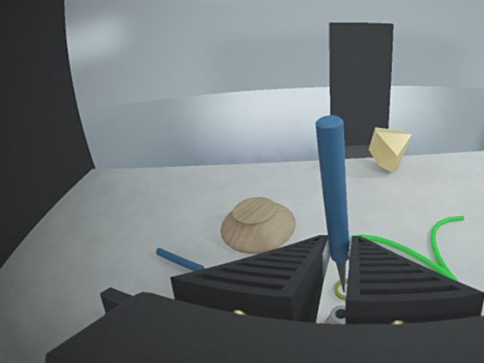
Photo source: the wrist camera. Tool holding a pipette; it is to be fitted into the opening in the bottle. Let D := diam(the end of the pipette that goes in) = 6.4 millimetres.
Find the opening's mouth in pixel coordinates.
(341, 313)
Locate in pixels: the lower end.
(344, 291)
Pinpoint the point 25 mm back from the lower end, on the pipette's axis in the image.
(341, 268)
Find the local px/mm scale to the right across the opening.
1.5
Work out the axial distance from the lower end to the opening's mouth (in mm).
24.0 mm
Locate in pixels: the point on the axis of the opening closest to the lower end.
(340, 293)
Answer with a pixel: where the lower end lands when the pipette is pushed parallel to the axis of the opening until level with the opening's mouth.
(344, 312)
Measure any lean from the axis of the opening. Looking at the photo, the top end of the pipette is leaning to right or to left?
left
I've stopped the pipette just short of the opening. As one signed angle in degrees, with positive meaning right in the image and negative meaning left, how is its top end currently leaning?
-2°
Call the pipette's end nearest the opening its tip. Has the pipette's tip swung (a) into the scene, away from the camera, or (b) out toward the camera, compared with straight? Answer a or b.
a
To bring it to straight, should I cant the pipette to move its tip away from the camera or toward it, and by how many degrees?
Tip toward the camera, 5°
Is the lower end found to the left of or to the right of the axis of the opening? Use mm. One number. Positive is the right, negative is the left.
2.3
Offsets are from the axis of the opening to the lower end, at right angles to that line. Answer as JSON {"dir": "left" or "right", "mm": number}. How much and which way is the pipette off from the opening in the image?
{"dir": "right", "mm": 2.3}
